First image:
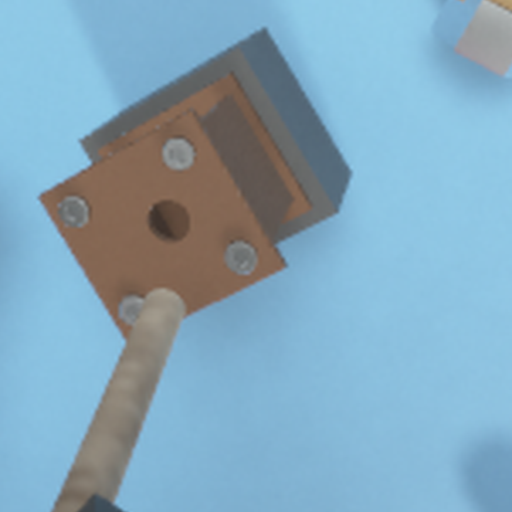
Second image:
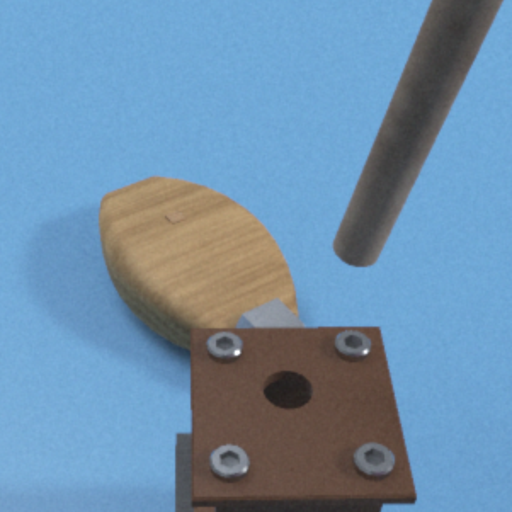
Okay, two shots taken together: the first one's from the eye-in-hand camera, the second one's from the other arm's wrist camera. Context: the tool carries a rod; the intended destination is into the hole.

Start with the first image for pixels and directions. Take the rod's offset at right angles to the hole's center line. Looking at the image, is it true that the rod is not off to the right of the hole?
No
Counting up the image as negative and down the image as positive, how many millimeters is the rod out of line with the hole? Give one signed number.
+4.3 mm
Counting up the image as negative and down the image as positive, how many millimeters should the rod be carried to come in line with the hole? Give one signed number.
-4.3 mm
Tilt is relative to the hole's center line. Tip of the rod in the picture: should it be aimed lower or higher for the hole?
lower
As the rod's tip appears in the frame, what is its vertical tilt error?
Tip tilted up
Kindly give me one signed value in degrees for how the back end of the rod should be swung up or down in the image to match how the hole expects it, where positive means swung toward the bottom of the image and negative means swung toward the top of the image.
-10°
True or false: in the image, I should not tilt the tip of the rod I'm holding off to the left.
True
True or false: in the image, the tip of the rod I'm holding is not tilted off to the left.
False
